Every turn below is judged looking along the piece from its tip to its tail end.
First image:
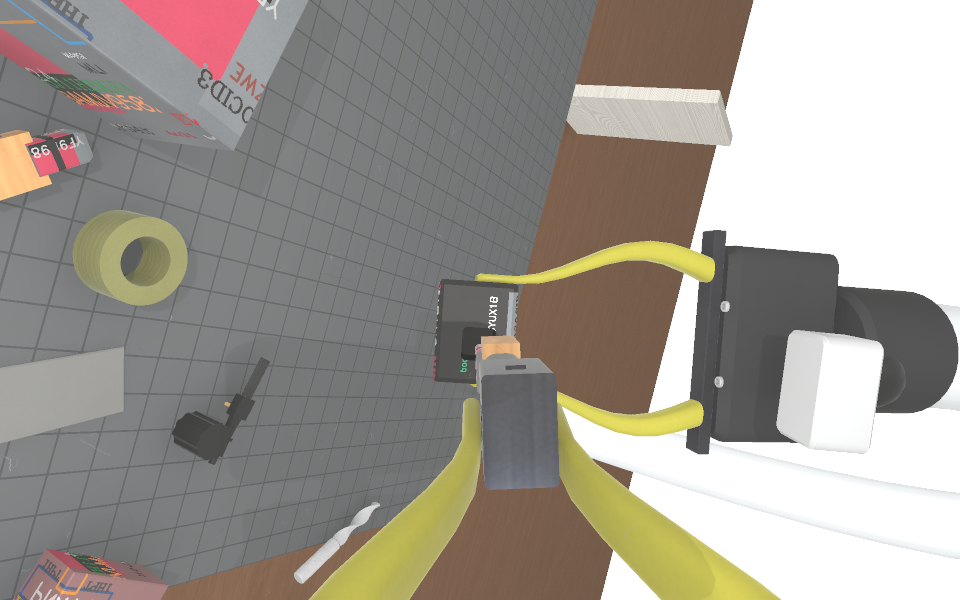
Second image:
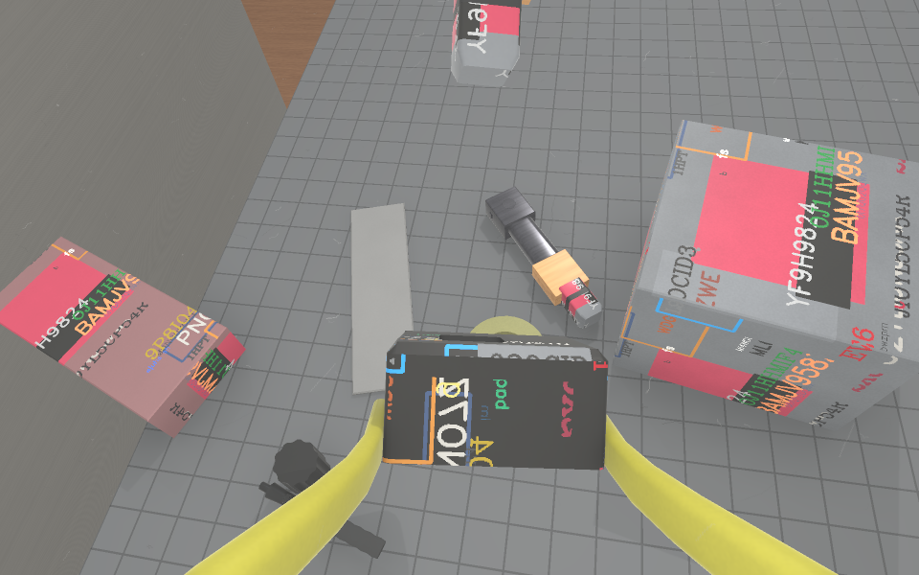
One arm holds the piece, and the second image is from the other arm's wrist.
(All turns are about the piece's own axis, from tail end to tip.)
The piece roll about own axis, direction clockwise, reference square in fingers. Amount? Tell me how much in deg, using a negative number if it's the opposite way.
+5
